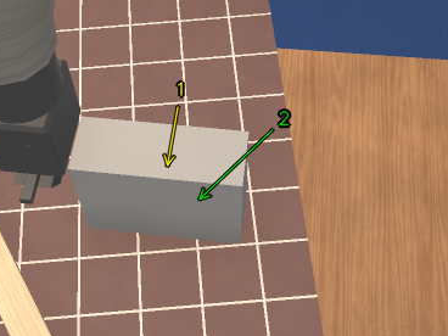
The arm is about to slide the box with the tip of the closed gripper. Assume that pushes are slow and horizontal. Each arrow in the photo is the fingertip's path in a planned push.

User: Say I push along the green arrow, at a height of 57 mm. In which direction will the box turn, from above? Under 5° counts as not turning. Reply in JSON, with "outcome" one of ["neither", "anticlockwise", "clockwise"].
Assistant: {"outcome": "clockwise"}
